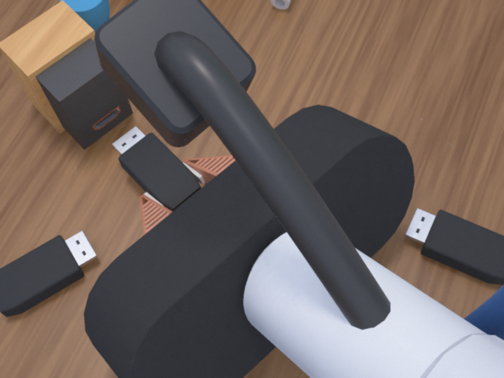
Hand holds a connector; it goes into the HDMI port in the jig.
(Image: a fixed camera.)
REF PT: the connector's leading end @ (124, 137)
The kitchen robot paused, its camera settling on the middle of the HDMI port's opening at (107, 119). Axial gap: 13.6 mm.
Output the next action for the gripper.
It's lined up and straight, so guide it straight in.

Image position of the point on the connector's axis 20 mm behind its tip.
(151, 164)

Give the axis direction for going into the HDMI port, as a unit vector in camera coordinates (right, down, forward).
[-0.68, -0.65, 0.35]

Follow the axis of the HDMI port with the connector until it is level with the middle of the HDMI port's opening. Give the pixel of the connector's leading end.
(107, 119)
